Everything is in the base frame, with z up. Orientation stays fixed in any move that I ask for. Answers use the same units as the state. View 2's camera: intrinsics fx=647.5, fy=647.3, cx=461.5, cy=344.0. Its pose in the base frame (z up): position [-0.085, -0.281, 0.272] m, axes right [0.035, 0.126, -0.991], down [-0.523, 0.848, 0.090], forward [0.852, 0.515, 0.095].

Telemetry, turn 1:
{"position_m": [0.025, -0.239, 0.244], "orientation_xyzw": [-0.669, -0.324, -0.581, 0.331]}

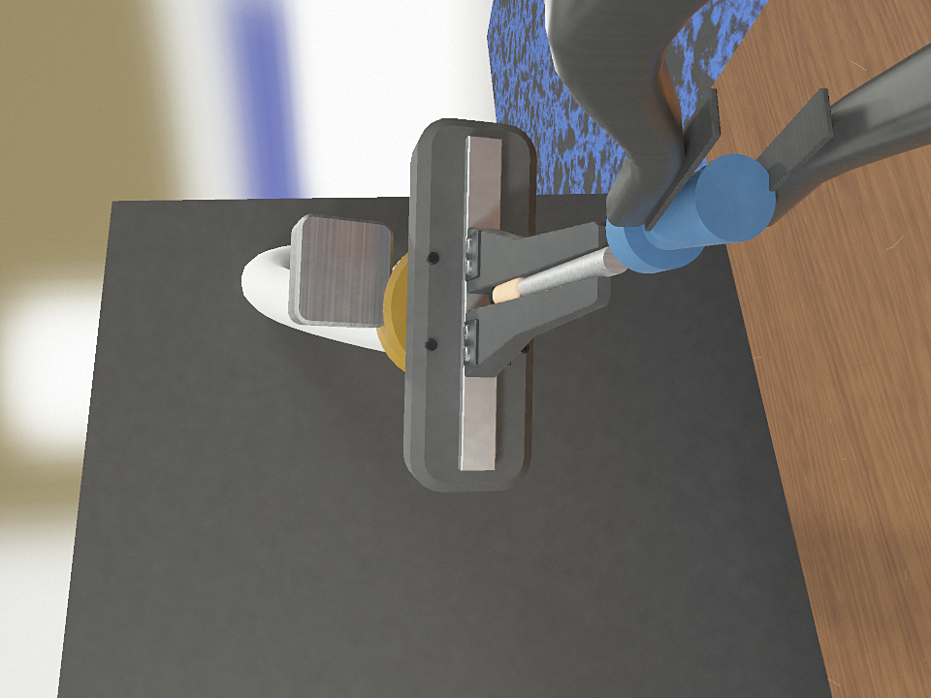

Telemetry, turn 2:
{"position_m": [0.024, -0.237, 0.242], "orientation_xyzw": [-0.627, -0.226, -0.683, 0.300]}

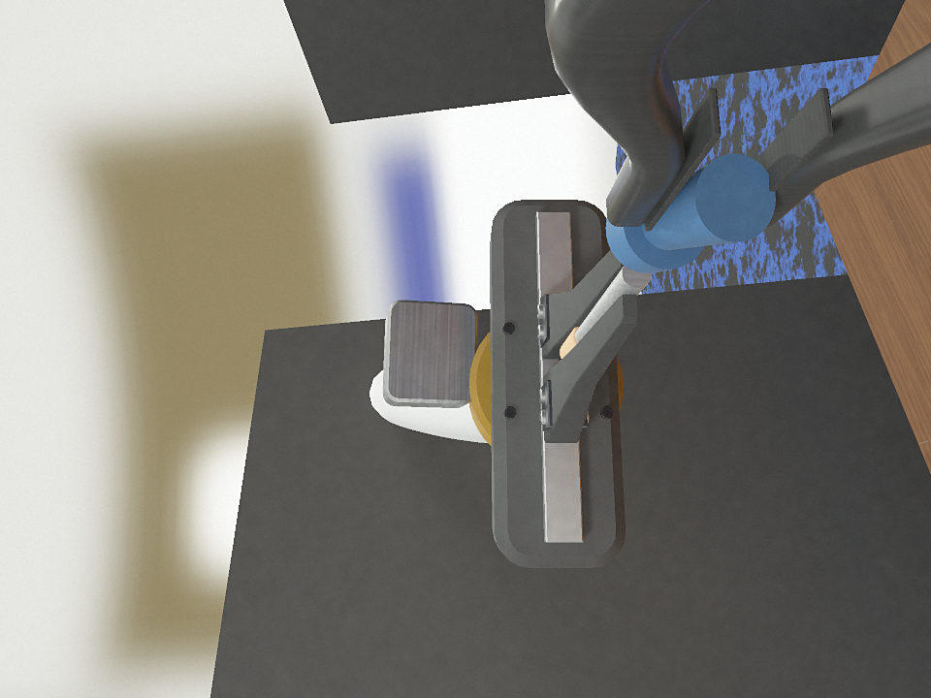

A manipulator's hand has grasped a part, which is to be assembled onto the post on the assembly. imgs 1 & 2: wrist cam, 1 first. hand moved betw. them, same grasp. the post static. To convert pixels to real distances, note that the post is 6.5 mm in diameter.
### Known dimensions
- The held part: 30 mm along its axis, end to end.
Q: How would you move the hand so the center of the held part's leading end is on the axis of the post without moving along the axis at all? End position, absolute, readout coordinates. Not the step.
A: [0.022, -0.235, 0.240]

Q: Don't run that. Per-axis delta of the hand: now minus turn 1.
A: [-0.001, 0.002, -0.002]

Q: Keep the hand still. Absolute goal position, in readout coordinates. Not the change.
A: [0.024, -0.237, 0.242]
